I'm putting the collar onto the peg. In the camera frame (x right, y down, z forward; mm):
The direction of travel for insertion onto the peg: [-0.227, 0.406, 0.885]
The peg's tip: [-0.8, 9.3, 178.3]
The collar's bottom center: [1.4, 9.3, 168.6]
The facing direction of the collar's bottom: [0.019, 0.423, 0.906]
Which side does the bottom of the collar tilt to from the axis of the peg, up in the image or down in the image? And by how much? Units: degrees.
0 degrees

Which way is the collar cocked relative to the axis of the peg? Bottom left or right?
Right

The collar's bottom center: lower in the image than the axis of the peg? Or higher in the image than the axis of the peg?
Lower

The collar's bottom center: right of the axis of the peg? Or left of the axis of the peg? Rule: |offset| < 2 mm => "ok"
ok
